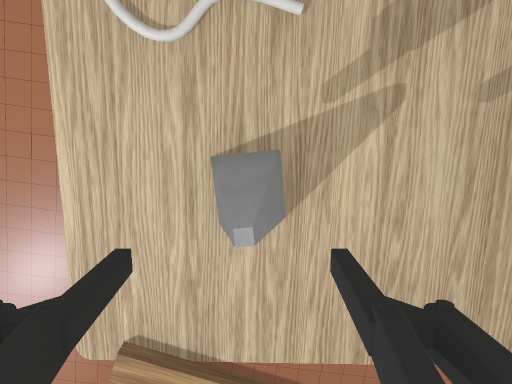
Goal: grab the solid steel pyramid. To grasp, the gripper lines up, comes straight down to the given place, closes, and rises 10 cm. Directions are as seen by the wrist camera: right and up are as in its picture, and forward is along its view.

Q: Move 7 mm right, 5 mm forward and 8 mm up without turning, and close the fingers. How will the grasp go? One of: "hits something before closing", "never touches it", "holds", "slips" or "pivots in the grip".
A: never touches it
